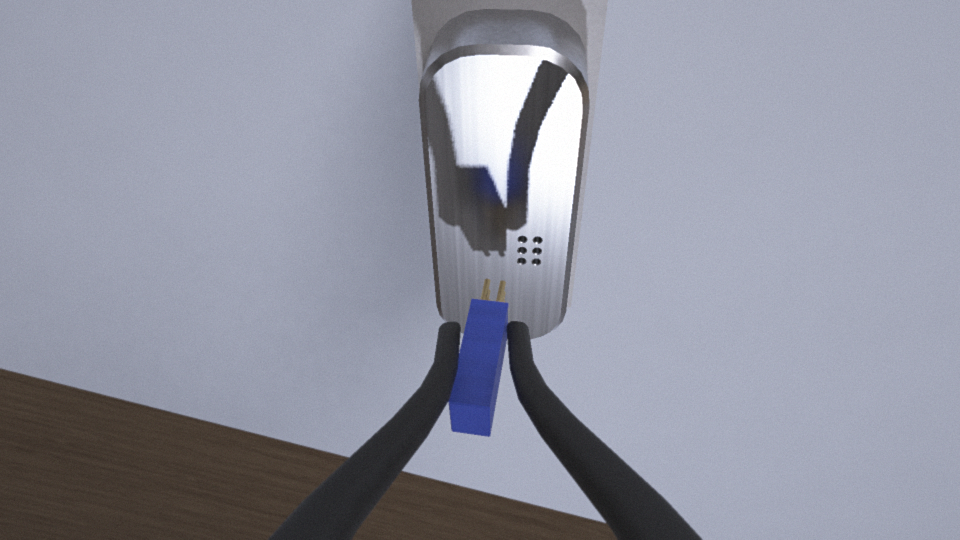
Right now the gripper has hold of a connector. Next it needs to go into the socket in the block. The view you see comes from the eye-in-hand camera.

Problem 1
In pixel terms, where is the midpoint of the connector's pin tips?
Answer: [495, 291]
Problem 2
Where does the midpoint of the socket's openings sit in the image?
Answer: [529, 250]
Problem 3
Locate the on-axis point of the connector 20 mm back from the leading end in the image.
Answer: [480, 363]
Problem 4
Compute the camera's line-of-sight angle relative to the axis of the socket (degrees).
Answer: 43
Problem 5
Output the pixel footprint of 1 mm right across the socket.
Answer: 4.3
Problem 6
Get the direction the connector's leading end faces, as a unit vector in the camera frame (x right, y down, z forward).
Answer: [0.16, -0.74, 0.66]
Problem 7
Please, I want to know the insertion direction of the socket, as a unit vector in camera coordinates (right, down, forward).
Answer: [0.08, -0.70, 0.71]
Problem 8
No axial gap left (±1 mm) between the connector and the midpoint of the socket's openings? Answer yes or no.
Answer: No
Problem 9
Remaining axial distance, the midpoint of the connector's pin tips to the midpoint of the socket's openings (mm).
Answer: 10.5 mm
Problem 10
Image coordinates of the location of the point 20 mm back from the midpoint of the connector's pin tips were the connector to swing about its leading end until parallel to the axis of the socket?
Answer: [488, 361]
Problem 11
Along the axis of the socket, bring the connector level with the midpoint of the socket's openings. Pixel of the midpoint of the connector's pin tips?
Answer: [498, 259]
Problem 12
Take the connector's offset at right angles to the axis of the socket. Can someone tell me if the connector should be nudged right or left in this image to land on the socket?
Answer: It should be nudged right.
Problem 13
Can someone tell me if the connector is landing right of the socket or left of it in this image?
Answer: It's landing left of it.
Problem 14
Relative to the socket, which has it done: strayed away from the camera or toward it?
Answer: away
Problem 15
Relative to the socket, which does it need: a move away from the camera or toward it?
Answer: toward
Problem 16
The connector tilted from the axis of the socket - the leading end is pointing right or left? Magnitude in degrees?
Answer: 5° right
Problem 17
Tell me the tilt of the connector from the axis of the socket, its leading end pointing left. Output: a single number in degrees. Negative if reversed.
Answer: -5
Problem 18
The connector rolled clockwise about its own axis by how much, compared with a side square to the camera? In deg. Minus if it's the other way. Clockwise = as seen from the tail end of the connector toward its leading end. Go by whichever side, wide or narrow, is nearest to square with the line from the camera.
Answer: -7
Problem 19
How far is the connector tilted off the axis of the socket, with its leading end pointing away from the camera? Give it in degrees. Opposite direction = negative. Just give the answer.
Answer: -4
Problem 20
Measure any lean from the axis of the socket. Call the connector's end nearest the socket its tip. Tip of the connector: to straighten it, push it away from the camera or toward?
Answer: Away
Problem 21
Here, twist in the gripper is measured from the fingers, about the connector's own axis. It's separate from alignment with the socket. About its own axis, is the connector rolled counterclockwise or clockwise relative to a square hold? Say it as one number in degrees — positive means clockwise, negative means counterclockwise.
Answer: -1
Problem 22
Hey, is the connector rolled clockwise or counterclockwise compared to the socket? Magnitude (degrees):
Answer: 0°
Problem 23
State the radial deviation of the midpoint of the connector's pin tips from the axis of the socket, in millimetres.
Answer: 8.1
